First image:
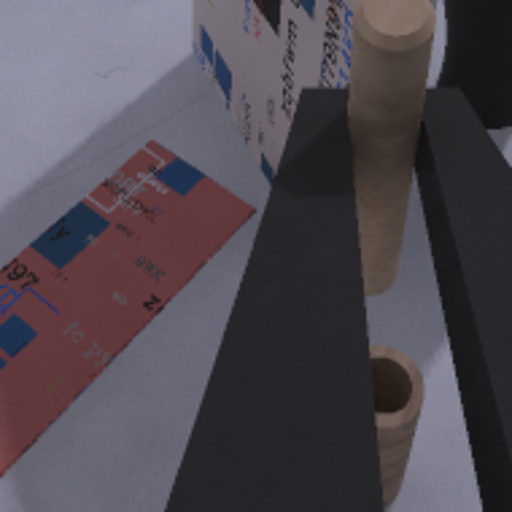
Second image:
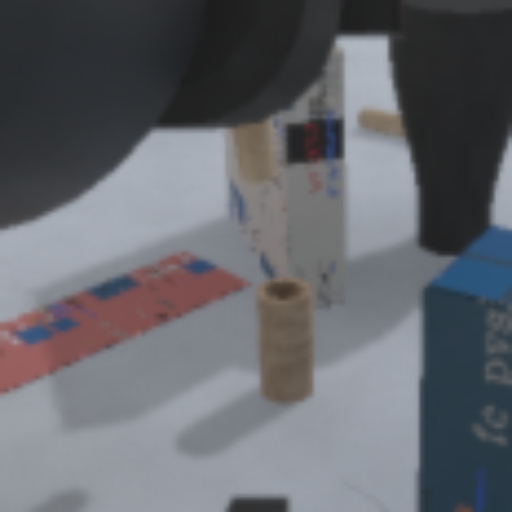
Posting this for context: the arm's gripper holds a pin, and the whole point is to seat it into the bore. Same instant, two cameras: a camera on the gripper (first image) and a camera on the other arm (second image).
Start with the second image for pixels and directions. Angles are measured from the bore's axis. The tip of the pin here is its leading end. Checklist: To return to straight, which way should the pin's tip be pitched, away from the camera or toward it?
The tip should be pitched 10° toward the camera.
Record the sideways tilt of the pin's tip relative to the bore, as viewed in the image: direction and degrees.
Right, 6°
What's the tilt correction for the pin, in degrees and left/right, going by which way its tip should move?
6° left
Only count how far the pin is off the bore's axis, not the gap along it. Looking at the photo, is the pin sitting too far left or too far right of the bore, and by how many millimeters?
Too far left, 4.7 mm
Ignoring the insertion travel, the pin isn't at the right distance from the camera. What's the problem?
It's too far from the camera.
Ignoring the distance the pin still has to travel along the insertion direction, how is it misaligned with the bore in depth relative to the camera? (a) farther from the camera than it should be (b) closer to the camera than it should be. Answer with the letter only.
a
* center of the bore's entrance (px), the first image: [382, 384]
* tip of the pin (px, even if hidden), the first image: [368, 269]
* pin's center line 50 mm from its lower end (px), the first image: [391, 50]
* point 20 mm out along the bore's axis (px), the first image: [399, 306]
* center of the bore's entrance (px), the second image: [284, 290]
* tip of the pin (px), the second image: [259, 177]
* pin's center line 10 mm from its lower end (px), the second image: [252, 137]
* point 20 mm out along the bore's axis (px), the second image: [281, 209]
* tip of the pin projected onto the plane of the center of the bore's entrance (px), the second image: [263, 287]
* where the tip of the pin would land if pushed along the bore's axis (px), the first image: [349, 378]
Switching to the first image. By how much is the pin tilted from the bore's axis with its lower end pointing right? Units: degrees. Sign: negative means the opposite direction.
1
